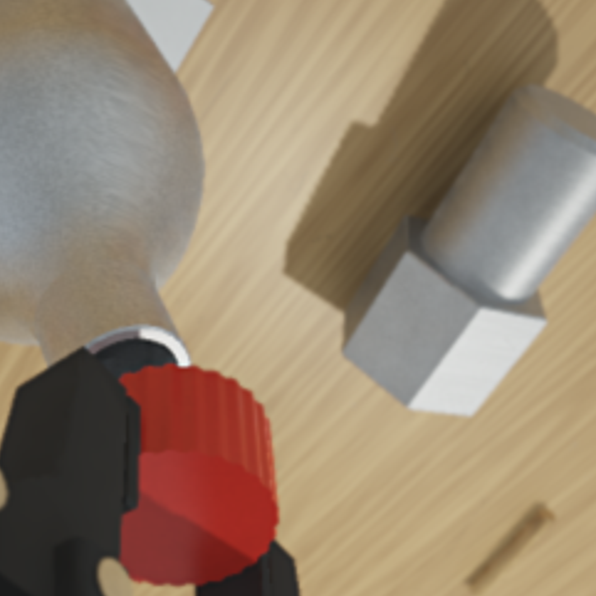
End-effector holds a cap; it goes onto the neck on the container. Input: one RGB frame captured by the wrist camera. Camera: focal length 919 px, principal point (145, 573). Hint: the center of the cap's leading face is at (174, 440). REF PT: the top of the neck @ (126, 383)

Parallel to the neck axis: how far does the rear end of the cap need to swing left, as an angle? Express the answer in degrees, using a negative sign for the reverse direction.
-17
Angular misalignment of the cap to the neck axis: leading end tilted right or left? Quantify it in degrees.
17° right
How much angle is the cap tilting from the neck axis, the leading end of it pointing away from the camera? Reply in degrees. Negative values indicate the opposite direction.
+8
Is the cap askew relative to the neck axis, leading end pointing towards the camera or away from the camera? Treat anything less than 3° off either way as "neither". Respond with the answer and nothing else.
Away
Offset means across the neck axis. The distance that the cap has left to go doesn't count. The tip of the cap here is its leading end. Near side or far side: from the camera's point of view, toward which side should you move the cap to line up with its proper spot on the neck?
Far side
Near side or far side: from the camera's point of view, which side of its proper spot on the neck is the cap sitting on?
Near side
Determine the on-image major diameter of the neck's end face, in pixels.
138
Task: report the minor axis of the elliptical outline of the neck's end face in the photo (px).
99
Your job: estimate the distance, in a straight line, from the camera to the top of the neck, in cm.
12.2 cm
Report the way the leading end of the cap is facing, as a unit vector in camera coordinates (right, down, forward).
[0.01, -0.79, 0.61]
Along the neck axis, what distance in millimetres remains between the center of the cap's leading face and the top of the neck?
13 mm
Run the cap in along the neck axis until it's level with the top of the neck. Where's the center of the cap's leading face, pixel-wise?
(143, 370)
